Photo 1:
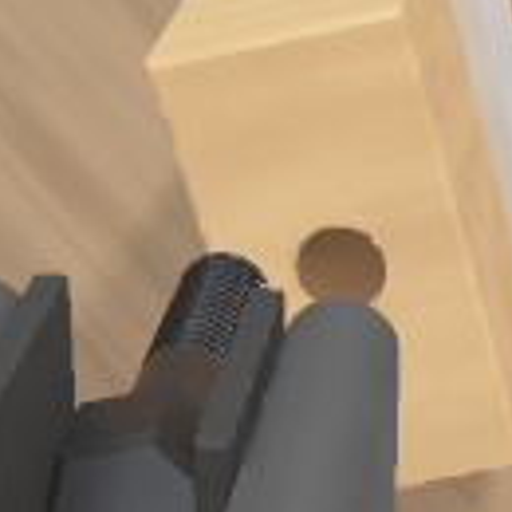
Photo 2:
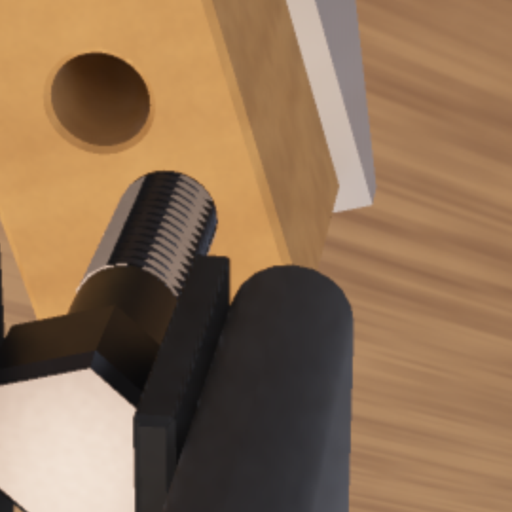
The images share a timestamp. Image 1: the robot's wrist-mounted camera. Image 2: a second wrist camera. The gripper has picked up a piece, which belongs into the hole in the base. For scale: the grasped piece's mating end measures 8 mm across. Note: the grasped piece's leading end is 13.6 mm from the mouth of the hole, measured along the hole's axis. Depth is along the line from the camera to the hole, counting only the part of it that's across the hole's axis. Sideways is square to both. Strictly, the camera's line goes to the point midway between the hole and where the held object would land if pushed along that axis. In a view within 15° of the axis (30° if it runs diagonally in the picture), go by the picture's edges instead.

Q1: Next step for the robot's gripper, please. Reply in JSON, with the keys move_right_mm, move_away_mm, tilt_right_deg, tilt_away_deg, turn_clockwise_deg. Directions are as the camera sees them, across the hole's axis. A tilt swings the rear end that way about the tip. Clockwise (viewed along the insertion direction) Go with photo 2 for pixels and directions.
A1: {"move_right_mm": -8.9, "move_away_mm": 0.1, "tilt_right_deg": 0, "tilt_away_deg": 0, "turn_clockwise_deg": 0}
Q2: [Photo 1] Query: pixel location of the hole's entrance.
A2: (340, 271)
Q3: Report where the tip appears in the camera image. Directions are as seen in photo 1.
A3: (226, 292)
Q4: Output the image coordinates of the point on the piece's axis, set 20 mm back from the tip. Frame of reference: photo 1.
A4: (181, 402)
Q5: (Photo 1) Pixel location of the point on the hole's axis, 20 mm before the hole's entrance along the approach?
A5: (311, 371)
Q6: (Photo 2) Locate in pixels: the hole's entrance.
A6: (99, 101)
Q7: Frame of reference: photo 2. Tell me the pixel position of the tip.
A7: (169, 214)
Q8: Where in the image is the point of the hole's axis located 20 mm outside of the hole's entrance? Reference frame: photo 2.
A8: (46, 196)
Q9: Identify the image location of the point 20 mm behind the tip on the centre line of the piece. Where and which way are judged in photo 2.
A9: (121, 327)
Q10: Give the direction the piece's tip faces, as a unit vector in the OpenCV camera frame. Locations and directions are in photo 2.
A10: [0.03, -0.47, 0.88]
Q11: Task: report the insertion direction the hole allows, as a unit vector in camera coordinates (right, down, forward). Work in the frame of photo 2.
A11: [0.03, -0.47, 0.88]
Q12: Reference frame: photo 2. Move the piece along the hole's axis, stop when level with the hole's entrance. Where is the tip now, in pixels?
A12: (196, 149)
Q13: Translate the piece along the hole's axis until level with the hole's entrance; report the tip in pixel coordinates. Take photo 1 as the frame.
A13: (251, 229)
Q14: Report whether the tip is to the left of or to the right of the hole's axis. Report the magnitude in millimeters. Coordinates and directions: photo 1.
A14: 8.9 mm left
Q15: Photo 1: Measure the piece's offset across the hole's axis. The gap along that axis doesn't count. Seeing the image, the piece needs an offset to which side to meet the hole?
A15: The right
